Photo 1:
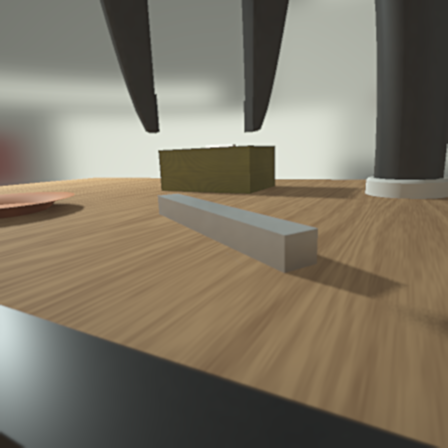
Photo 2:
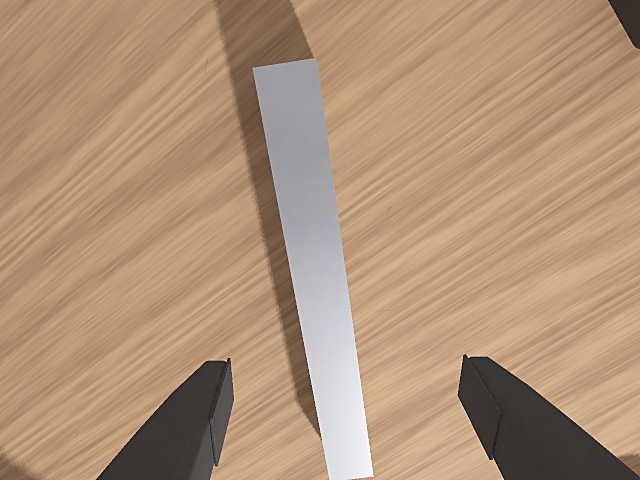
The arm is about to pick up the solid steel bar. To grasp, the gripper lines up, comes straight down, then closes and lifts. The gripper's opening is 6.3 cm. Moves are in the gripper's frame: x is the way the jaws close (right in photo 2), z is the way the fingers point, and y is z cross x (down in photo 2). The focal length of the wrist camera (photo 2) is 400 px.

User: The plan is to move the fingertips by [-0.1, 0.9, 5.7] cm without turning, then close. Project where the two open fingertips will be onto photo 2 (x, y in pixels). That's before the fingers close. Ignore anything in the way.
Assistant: [256, 305] and [407, 303]

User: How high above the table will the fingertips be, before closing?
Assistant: 1.3 cm

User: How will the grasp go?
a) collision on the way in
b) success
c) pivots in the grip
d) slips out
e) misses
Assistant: b
